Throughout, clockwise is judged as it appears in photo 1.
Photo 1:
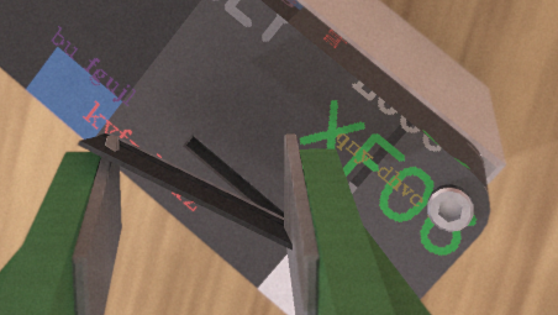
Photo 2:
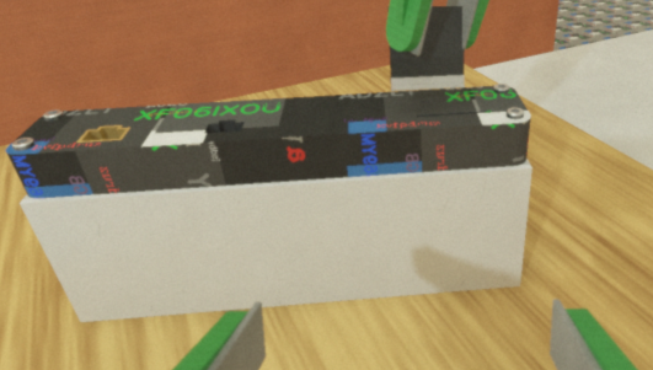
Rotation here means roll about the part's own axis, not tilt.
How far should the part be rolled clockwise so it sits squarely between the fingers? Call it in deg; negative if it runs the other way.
-26
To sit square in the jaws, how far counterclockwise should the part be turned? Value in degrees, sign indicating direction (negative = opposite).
26
